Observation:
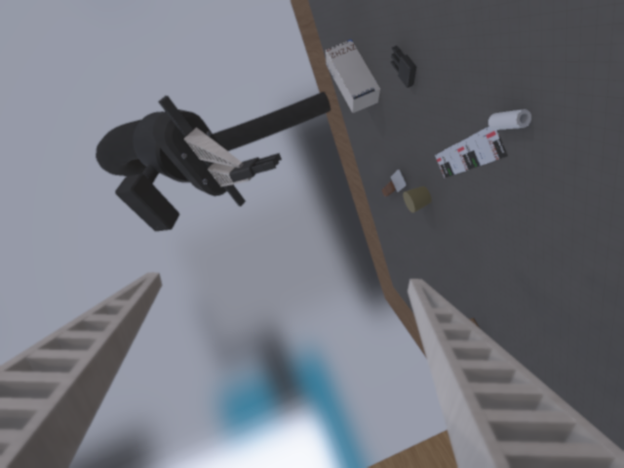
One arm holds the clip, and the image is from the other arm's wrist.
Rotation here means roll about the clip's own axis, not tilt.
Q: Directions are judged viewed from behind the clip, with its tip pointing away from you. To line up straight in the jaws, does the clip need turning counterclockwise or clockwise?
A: Clockwise

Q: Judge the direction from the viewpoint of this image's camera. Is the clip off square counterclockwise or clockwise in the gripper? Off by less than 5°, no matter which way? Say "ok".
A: Clockwise

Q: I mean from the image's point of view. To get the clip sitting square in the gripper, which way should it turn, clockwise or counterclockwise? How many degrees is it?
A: Counterclockwise, 19°
